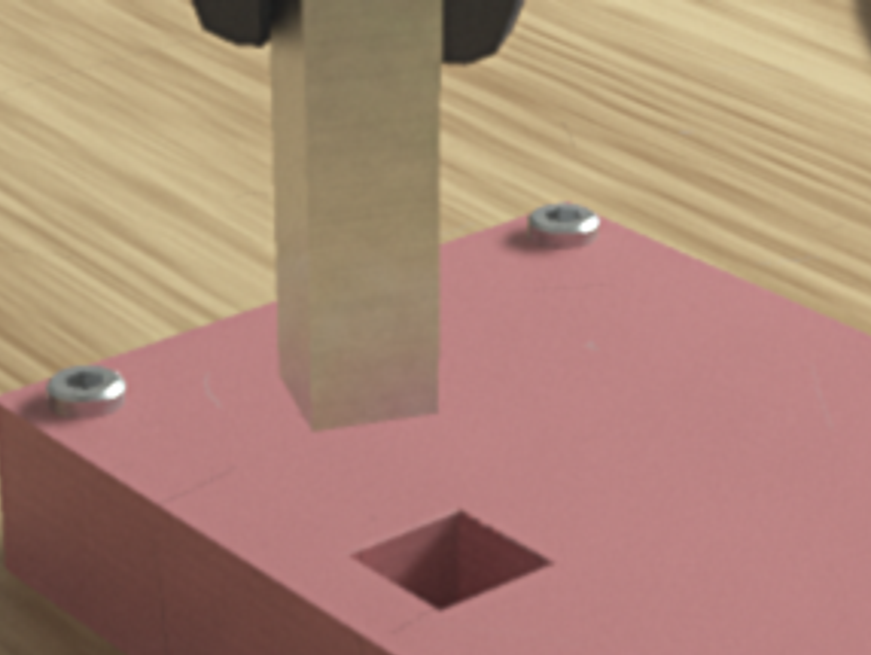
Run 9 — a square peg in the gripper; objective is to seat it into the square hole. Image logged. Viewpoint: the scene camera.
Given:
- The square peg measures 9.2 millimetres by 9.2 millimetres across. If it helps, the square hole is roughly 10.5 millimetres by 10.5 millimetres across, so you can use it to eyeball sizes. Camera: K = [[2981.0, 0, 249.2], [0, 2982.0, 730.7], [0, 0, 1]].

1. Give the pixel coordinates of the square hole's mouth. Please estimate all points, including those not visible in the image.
(449, 558)
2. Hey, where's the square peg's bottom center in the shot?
(357, 393)
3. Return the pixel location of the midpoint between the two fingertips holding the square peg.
(357, 46)
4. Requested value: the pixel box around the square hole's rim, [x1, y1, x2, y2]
[347, 509, 553, 610]
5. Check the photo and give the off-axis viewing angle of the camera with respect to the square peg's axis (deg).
63°
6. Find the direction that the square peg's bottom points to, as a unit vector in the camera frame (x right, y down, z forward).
[0.03, 0.83, 0.55]
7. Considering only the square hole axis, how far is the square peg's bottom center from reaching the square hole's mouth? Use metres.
0.0115 m
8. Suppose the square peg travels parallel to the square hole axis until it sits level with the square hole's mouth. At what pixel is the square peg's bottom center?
(359, 535)
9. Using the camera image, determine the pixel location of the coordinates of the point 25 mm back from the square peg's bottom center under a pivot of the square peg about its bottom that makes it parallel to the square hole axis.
(354, 55)
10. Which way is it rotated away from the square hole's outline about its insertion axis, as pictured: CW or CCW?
CW
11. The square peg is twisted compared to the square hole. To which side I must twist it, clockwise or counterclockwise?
Counterclockwise
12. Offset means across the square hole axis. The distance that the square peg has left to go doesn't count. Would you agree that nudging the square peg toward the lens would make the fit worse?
No
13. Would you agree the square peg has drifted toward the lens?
No
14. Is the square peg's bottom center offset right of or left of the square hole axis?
Left
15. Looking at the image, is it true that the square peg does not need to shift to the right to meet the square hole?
No
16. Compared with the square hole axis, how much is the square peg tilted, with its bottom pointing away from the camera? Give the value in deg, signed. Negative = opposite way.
+1
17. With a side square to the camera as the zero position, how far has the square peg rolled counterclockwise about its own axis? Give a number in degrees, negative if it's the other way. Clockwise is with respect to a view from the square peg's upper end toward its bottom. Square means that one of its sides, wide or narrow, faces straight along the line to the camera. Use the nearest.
+16
